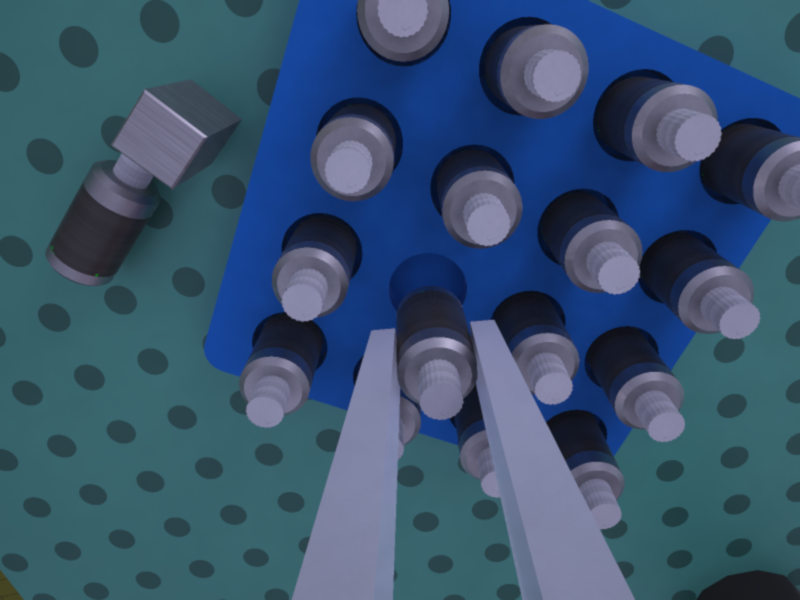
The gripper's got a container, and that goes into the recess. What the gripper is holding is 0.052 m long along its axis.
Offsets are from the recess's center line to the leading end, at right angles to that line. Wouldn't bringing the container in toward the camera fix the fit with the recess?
Yes

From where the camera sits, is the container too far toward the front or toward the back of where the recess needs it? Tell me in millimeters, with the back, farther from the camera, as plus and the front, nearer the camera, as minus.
+4.3 mm

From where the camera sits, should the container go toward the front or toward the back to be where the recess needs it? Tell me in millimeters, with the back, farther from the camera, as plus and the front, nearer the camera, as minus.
-4.3 mm
